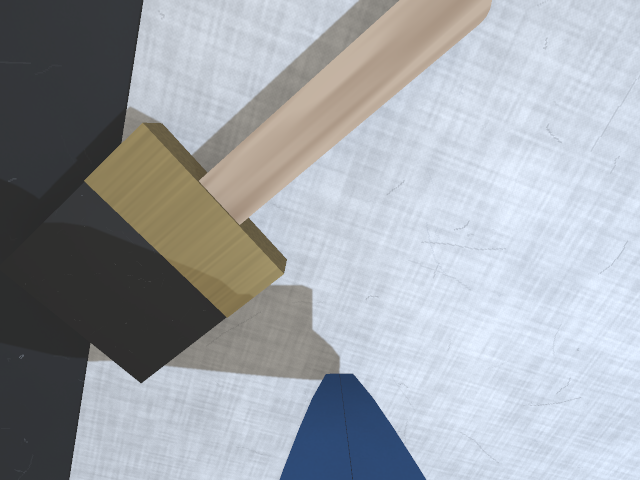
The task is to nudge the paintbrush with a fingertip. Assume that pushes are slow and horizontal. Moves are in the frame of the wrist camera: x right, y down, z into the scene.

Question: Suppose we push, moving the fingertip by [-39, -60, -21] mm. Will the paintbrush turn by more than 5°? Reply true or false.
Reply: false

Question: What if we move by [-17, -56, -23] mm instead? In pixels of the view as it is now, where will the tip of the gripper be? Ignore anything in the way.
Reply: [290, 245]
